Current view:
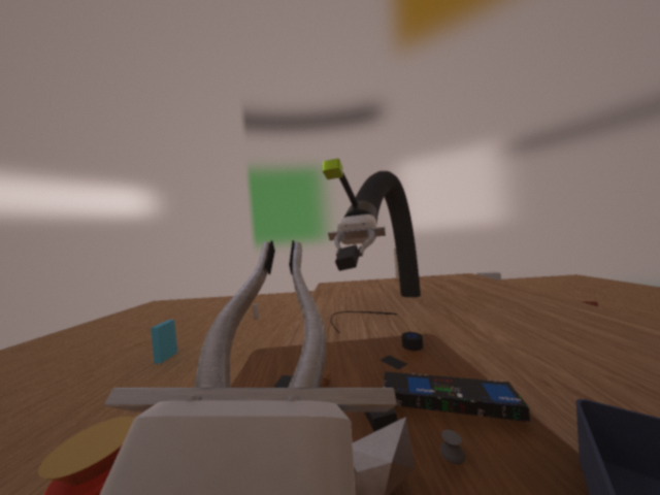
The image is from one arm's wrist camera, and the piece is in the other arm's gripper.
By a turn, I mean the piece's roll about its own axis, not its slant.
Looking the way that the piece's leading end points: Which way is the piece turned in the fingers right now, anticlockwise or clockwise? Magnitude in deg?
11 degrees clockwise
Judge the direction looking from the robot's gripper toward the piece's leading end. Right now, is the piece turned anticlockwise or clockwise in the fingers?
Clockwise
